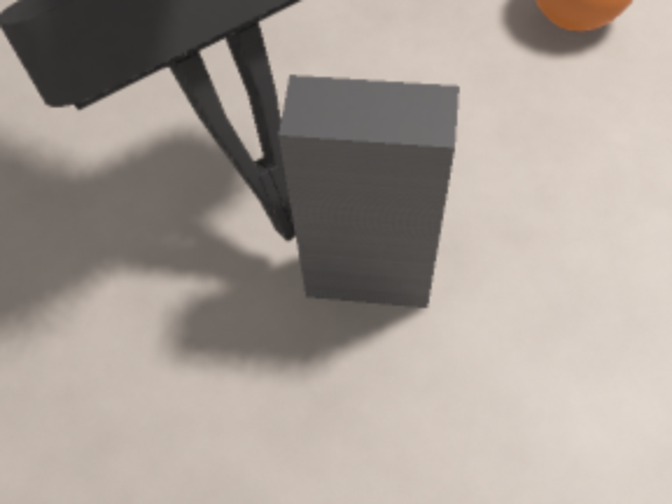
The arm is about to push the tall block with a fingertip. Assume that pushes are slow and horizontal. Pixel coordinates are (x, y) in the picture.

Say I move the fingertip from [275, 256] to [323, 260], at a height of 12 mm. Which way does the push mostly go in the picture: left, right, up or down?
right

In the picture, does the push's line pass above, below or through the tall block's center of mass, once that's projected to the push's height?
Through it

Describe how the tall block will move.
It slides along with almost no turn.
